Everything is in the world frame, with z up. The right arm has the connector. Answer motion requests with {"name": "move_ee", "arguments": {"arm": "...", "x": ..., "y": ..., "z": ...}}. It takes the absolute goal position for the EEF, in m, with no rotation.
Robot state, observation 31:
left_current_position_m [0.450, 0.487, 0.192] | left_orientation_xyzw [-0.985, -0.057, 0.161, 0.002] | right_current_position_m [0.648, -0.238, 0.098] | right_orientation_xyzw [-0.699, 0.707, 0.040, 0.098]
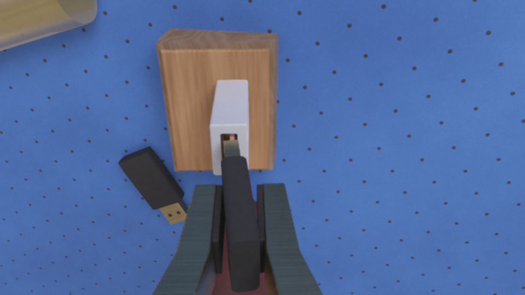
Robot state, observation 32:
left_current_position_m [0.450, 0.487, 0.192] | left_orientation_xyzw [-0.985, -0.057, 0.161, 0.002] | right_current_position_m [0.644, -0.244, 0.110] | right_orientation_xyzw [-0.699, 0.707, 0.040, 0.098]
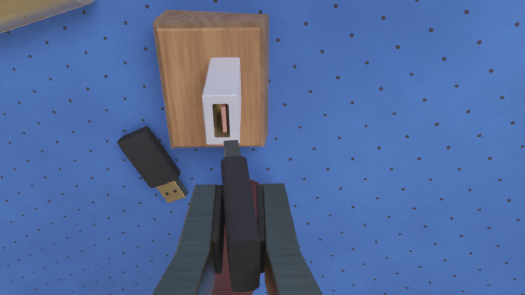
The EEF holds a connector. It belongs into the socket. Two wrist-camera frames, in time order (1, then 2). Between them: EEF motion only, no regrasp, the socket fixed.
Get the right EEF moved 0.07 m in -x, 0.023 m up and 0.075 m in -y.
{"name": "move_ee", "arguments": {"arm": "right", "x": 0.574, "y": -0.319, "z": 0.133}}
